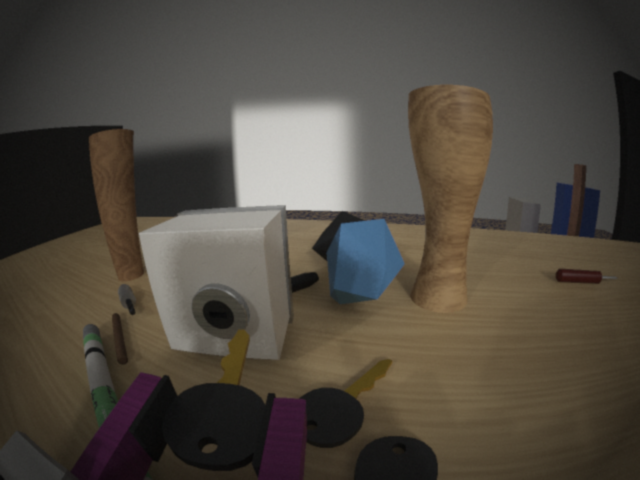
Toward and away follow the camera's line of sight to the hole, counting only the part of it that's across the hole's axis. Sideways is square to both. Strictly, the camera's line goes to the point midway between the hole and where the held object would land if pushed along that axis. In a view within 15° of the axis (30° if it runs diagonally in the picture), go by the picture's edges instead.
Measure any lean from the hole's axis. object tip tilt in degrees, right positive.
-4
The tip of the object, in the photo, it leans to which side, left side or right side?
left
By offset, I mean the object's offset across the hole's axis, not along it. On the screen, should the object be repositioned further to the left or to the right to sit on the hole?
It should be repositioned further to the left.
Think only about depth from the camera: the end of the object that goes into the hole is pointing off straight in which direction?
Away from the camera
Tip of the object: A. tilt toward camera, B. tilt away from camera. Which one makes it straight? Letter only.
A
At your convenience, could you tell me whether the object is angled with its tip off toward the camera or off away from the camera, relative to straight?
Away
